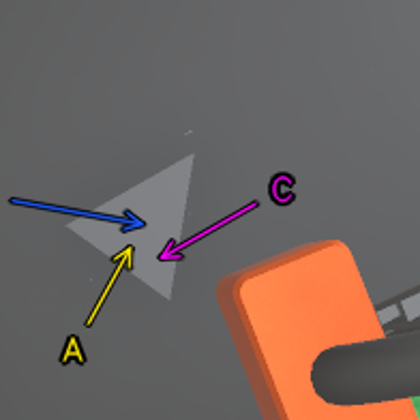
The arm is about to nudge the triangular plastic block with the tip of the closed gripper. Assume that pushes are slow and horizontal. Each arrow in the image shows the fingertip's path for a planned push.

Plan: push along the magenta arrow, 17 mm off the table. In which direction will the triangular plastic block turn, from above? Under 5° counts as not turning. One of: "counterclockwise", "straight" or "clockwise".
clockwise
